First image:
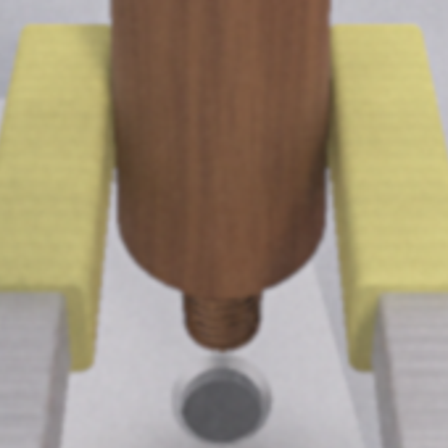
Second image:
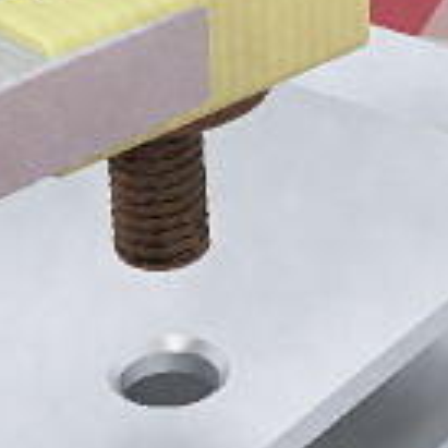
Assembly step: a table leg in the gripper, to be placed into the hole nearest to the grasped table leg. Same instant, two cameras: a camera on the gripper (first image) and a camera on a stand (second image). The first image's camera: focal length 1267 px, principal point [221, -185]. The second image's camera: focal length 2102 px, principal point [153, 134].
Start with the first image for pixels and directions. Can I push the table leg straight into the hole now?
Yes. It's lined up and straight, so push it straight in.
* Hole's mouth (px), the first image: [221, 398]
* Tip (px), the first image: [222, 319]
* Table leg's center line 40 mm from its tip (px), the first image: [221, 71]
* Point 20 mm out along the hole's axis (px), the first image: [221, 294]
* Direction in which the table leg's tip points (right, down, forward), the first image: [0.00, 0.86, 0.51]
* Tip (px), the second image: [162, 247]
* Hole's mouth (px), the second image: [168, 370]
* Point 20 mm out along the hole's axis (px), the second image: [157, 207]
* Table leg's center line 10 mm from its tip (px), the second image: [156, 161]
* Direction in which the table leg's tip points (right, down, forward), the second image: [0.06, 0.88, 0.48]
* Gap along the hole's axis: 15.2 mm
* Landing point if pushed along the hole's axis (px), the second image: [170, 370]
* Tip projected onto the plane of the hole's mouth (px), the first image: [222, 397]
